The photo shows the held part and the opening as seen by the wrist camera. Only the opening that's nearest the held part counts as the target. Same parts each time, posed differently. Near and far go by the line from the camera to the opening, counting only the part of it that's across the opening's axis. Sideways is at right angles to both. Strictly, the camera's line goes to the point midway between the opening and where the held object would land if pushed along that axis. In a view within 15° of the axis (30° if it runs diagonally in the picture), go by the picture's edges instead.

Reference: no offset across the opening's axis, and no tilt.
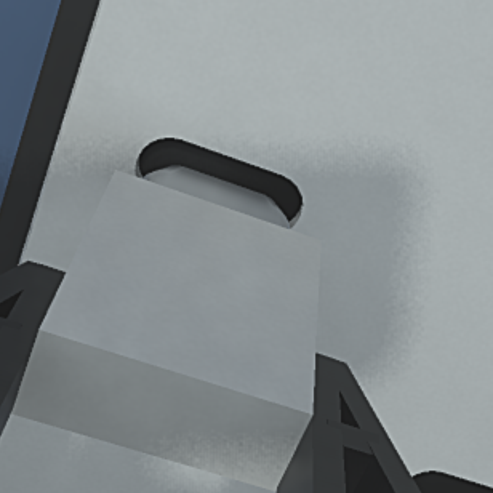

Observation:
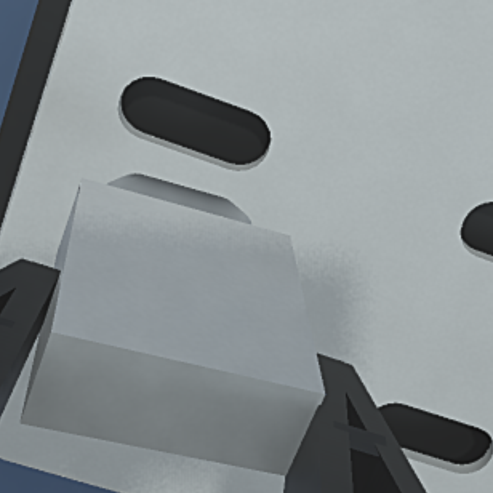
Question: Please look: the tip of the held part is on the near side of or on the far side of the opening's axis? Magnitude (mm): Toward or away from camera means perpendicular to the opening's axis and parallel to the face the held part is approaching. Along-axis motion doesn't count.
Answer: Far side, 4.3 mm

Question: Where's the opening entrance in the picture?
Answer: [195, 124]

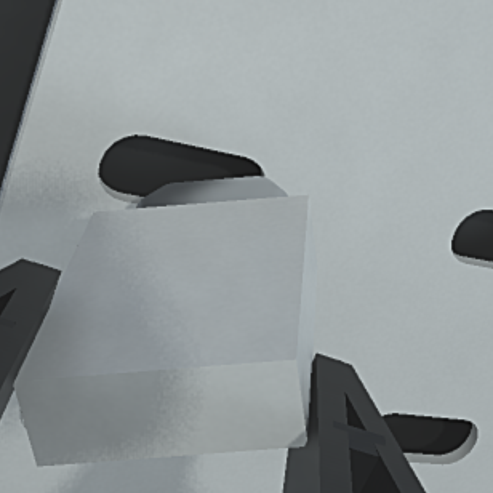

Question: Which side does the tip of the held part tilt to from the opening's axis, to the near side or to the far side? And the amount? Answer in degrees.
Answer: Far side, 7°

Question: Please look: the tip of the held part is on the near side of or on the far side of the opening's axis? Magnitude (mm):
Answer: Far side, 1.7 mm

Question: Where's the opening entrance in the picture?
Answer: [184, 178]

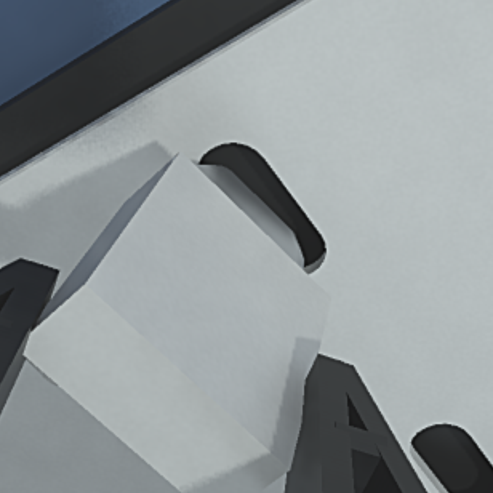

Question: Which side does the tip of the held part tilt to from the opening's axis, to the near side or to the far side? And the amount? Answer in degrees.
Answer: Far side, 4°

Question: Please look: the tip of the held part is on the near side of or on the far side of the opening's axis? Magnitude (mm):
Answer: Near side, 0.8 mm

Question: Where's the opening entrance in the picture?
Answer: [262, 213]

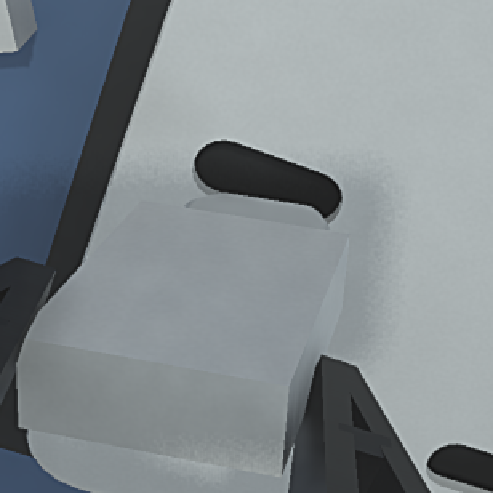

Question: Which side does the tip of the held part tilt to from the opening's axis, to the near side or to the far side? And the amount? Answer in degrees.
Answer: Far side, 3°

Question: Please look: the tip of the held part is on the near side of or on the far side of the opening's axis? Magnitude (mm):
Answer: Near side, 3.9 mm

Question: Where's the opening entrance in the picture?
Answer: [267, 185]
